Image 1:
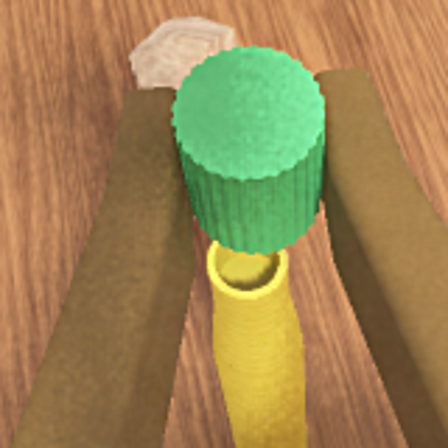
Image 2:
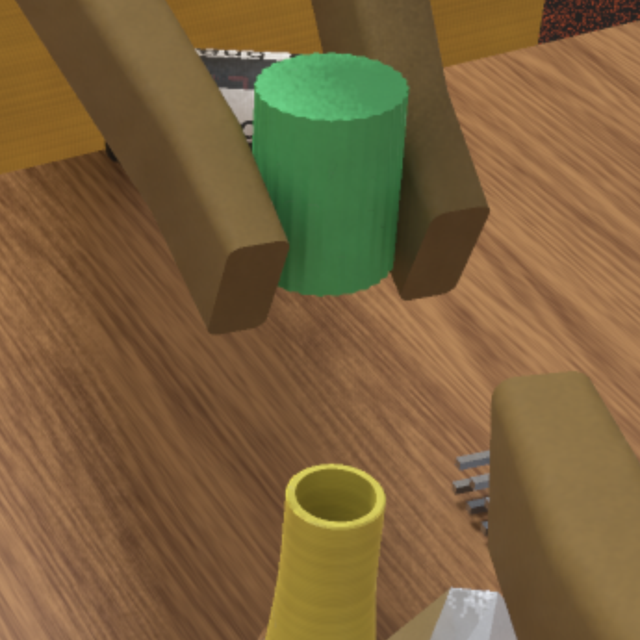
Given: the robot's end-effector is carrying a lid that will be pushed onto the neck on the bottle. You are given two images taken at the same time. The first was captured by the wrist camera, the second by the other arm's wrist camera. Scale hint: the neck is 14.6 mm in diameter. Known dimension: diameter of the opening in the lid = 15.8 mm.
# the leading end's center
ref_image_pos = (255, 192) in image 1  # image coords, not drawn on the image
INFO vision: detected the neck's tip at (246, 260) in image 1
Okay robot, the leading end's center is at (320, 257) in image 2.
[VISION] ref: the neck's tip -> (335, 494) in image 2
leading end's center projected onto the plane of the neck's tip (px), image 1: (265, 290)
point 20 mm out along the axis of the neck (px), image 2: (346, 387)

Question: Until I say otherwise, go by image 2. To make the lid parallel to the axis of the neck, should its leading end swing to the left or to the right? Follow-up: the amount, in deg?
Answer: left, 1.3 degrees
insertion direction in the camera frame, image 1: [0.11, 0.54, 0.83]
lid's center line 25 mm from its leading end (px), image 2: (331, 91)

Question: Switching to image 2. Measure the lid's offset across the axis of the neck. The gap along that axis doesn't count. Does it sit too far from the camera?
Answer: Yes.

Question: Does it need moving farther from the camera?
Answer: No.
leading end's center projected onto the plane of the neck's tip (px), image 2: (302, 472)
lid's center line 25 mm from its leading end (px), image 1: (248, 113)
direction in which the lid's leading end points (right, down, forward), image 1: [0.11, 0.50, 0.86]
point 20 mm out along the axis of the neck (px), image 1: (240, 211)
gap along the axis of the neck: 38 mm
